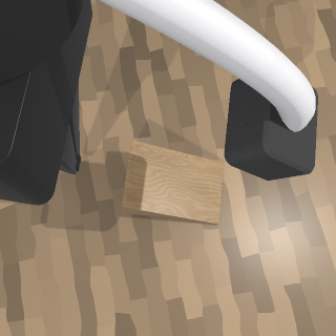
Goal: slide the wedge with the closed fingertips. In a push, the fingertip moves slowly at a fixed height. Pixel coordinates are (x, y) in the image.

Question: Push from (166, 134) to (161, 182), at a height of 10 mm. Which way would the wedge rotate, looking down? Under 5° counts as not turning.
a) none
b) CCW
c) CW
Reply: a
